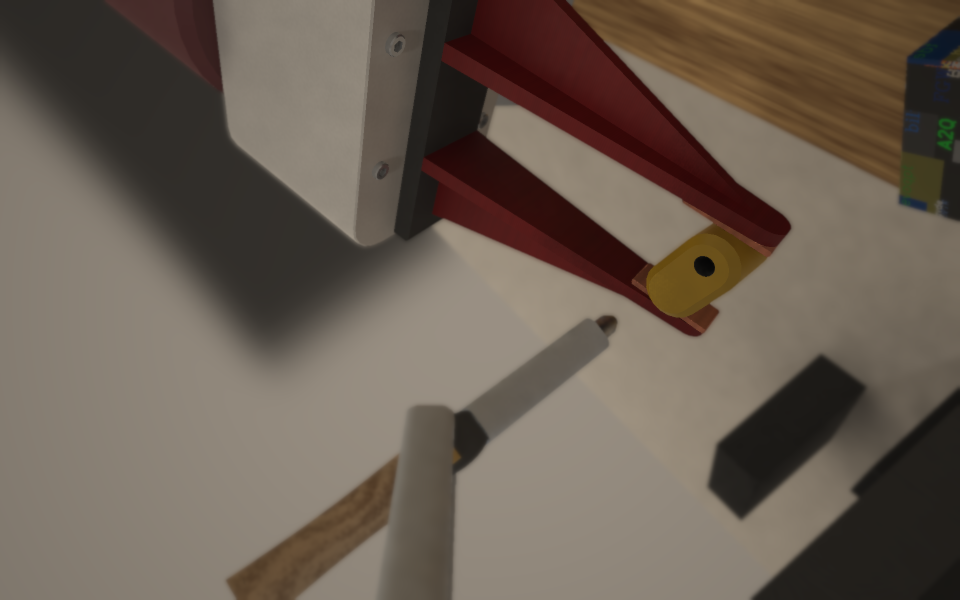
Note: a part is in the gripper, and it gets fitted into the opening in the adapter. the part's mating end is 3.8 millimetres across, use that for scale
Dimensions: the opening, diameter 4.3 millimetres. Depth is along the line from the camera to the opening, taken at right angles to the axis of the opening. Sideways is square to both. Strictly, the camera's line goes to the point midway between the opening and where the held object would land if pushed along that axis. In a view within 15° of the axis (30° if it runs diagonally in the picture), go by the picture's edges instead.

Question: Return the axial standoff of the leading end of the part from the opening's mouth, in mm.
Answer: 28.8 mm
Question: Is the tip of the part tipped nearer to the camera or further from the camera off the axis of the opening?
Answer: Nearer
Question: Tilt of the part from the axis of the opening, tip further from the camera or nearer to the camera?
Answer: Nearer
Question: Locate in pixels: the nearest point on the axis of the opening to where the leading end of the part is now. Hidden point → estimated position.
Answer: (625, 324)
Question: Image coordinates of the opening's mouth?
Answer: (704, 266)
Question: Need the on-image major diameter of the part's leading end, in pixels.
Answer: 12 px
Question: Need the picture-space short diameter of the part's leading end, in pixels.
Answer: 8 px
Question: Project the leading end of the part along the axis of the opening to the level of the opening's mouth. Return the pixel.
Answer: (692, 263)
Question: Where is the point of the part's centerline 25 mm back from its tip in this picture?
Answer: (514, 395)
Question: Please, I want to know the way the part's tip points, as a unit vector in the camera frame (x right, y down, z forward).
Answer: [0.73, -0.46, 0.51]
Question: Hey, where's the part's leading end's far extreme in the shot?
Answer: (610, 322)
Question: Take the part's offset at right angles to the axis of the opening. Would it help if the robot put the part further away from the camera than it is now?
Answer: No
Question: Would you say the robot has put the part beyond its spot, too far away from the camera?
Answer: Yes
